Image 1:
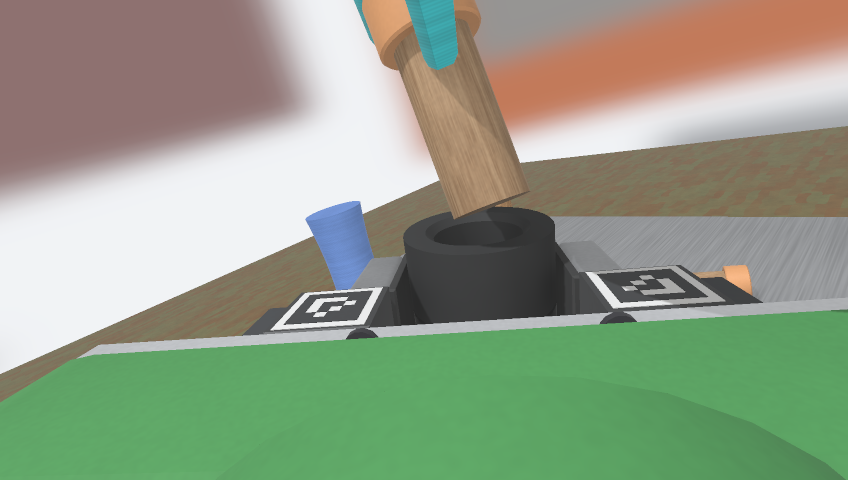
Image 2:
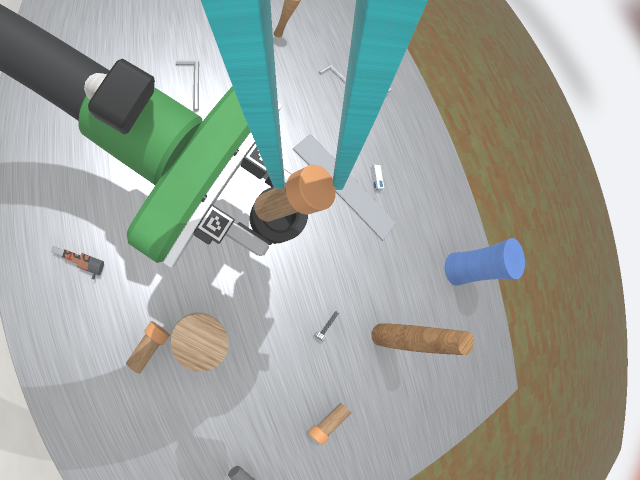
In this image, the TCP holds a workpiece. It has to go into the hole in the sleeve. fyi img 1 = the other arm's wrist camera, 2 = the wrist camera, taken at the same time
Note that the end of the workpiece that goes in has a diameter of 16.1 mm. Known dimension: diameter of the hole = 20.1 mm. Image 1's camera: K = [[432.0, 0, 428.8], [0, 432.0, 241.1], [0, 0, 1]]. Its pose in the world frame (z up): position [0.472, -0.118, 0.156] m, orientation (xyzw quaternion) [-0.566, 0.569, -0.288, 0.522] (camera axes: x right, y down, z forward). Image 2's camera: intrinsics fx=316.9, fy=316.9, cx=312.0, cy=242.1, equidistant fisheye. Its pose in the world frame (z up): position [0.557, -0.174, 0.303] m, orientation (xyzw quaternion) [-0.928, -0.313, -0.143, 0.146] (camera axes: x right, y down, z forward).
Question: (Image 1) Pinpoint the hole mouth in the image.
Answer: (477, 227)
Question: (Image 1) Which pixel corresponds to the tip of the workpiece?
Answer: (491, 205)
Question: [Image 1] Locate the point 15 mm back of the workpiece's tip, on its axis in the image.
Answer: (465, 135)
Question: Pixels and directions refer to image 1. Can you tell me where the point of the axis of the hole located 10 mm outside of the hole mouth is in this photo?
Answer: (473, 183)
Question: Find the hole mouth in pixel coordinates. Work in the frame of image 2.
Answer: (280, 213)
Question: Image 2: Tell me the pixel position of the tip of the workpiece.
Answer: (266, 207)
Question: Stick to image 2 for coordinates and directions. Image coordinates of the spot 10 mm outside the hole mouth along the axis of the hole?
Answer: (283, 210)
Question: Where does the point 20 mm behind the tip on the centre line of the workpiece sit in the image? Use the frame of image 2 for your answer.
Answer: (286, 199)
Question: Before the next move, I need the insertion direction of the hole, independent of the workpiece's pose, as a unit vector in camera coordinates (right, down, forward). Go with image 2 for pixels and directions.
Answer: [-0.27, 0.06, 0.96]
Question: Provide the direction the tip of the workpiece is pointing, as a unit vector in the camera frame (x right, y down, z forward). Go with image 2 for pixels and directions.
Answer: [-0.63, 0.12, 0.77]
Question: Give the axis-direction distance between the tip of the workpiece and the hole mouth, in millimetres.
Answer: 7.1
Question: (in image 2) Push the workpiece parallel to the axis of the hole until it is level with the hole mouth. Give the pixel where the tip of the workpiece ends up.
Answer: (265, 209)
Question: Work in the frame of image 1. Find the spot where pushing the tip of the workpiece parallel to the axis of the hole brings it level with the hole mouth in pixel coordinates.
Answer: (494, 239)
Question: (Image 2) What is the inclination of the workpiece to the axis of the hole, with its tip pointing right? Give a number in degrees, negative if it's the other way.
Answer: -23
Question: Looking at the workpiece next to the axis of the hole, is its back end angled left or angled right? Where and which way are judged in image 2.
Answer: right
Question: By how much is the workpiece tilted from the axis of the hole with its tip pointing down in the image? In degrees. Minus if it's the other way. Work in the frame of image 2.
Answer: +4
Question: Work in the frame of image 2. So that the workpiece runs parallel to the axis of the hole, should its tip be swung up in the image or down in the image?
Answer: up
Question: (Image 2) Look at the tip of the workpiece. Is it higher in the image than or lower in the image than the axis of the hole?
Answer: higher
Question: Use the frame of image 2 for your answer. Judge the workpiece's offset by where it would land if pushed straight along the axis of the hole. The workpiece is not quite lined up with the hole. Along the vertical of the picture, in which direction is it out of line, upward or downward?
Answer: Upward
